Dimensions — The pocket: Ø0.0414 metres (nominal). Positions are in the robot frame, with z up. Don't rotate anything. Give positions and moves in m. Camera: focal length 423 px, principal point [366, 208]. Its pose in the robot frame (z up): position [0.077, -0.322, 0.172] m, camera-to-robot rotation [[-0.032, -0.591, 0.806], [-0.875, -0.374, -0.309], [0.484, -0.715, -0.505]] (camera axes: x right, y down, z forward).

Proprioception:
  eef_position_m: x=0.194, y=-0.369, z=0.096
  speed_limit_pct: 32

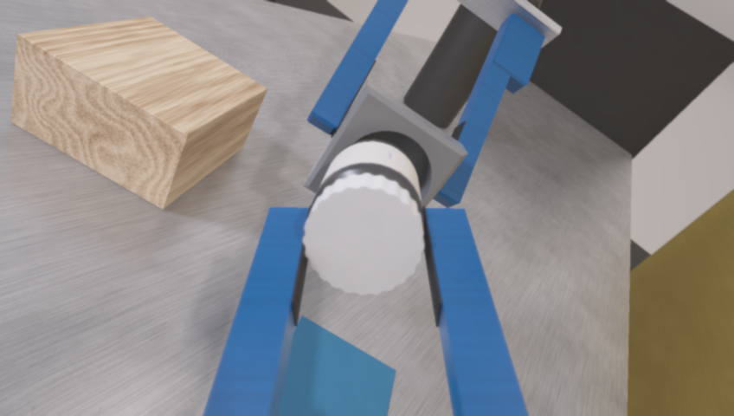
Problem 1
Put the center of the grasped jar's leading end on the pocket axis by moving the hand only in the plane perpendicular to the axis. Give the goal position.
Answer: x=0.193, y=-0.375, z=0.098
